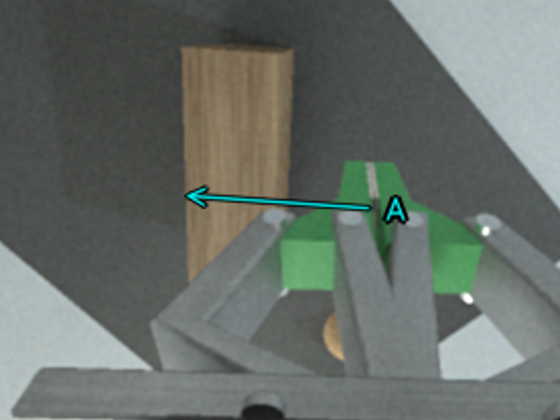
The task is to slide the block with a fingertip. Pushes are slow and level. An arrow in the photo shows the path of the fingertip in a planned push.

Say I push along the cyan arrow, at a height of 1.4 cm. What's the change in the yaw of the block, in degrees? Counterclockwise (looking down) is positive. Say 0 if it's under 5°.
-61
